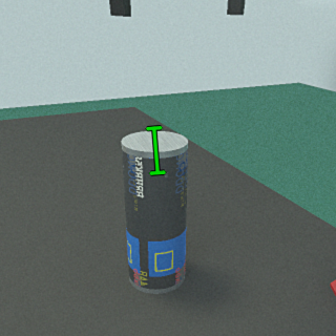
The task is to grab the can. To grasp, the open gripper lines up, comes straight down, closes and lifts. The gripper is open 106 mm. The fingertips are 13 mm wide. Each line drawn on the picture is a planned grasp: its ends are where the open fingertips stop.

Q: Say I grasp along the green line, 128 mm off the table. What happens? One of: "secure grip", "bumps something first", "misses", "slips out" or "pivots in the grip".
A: secure grip
